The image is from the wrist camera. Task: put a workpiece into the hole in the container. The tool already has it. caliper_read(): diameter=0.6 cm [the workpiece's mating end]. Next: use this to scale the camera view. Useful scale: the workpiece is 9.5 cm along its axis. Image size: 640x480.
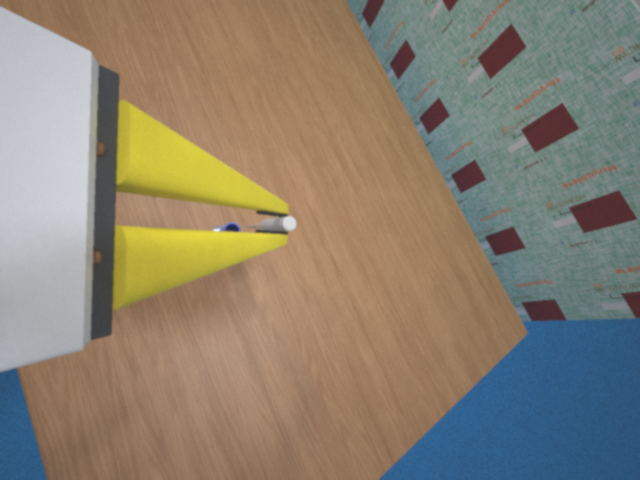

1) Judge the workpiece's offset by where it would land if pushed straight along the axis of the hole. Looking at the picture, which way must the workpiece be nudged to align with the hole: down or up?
Down

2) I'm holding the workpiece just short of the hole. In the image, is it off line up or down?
up

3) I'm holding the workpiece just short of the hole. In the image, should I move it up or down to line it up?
down

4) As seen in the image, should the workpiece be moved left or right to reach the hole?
Left

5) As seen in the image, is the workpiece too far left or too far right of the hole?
Too far right

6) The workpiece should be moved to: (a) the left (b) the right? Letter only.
a

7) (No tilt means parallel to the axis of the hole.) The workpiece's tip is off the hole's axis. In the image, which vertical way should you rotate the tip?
Down

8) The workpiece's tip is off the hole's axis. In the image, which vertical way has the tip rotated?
Up

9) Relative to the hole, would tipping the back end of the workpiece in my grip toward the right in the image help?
No

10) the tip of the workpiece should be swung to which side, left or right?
right
